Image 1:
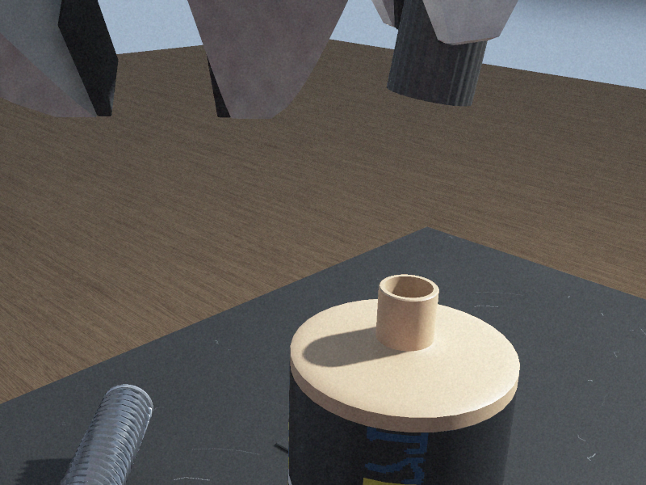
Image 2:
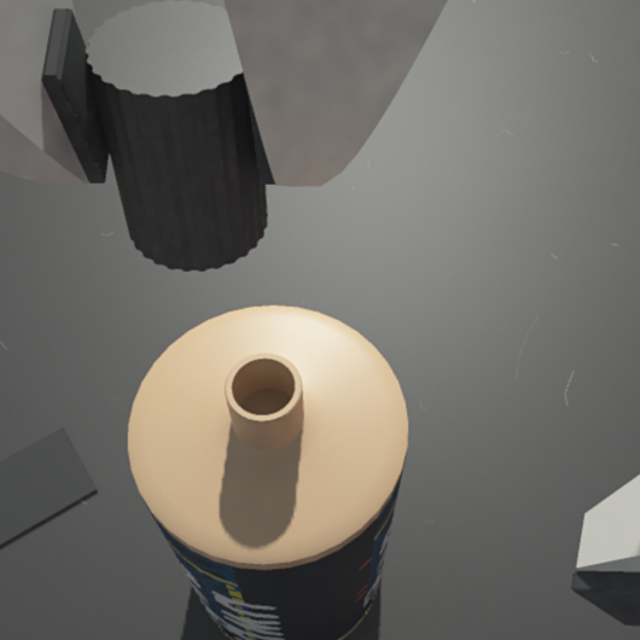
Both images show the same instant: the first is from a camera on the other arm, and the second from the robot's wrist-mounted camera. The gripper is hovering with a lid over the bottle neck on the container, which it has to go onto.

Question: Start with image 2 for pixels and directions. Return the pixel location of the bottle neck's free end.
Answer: (263, 386)

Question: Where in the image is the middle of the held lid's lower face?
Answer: (198, 221)

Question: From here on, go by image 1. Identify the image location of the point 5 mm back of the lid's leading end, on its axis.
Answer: (435, 67)

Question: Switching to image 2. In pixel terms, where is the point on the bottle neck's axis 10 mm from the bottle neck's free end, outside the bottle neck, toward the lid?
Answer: (258, 353)

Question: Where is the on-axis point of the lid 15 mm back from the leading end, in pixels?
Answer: (181, 109)

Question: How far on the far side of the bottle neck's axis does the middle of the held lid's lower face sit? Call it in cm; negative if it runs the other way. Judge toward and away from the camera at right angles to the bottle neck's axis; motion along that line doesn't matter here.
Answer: 0.44

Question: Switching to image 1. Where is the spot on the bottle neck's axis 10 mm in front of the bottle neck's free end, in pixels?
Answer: (412, 237)

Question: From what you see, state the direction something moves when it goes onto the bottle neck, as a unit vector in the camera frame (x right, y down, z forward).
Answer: [-0.03, 0.92, 0.38]

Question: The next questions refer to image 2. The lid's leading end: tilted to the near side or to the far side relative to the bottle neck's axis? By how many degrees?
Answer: 9° to the near side

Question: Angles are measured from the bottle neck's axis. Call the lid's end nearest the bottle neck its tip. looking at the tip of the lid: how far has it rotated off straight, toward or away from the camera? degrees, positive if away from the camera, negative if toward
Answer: -9°

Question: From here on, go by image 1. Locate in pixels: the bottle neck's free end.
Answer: (408, 286)

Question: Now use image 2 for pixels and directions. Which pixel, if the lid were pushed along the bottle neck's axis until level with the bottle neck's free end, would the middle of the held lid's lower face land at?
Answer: (230, 365)

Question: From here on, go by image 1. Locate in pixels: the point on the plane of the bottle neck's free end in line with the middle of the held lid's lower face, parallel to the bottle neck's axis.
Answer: (414, 273)

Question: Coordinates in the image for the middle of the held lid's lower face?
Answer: (428, 95)
